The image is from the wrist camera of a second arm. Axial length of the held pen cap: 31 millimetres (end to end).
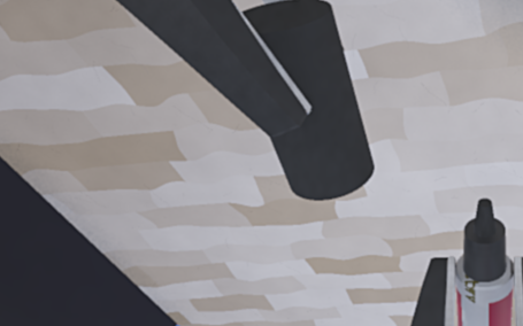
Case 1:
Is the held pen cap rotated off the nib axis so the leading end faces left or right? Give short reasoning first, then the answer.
Leading end at (333, 175)
30 mm back along its center line: (281, 22)
If it were straight, that would be at (298, 21)
The difference has a component of 17.0 px left
At about 6.56 px/mm, that's 17.0 / 6.56 = 2.6 mm
Its back end leans asin(2.6 / 30) = 5° that way, so its leading end points right
Final answer: right

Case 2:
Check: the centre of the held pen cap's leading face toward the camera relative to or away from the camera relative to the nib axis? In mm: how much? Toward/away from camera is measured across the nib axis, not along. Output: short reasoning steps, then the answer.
Leading end at (333, 175), nib at (484, 202)
Gap along the axis ≈ 19.3 mm
Pushed straight on, it lands at (349, 247)
Its miss has a component of 30.2 px toward the camera
Scale that way ≈ 2.79 px/mm
Offset = 30.2 / 2.79 = 10.8 mm
Final answer: toward, 10.8 mm
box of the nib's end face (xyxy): [477, 197, 492, 207]
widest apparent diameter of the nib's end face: 15 px
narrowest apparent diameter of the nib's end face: 9 px
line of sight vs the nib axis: 52 degrees
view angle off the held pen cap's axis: 58 degrees
